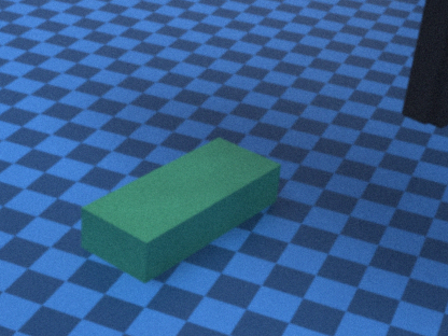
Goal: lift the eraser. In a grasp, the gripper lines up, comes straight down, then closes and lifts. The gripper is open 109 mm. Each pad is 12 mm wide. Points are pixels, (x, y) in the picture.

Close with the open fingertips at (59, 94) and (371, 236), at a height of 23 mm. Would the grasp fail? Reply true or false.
true
